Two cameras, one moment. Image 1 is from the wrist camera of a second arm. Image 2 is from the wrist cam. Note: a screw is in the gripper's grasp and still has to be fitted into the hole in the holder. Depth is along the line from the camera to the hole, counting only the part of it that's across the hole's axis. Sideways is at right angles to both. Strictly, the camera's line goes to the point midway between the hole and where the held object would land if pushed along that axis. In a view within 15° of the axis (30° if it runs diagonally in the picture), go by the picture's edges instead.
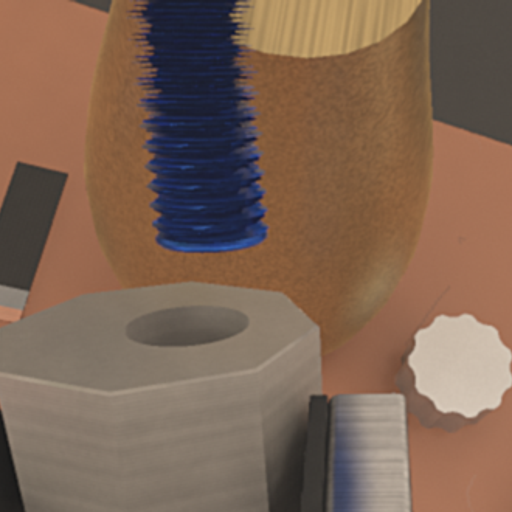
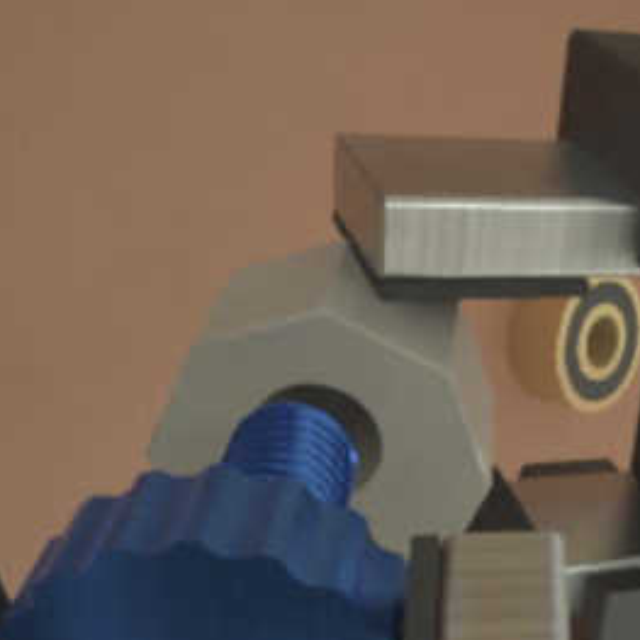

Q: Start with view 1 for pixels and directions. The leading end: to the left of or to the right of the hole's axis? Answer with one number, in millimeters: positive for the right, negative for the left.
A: 3.5
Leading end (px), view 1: [212, 240]
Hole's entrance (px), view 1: [187, 324]
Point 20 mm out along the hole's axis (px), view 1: [165, 132]
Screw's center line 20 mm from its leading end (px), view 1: [191, 29]
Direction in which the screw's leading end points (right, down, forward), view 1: [0.00, 0.91, 0.42]
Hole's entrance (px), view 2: [316, 443]
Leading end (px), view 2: [294, 456]
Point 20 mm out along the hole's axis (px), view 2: [283, 552]
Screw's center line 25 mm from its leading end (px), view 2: [242, 615]
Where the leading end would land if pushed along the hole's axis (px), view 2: [308, 412]
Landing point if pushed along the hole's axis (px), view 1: [220, 322]
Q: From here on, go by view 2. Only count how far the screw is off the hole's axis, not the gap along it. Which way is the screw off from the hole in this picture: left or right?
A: left
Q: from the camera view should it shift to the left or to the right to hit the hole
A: to the right
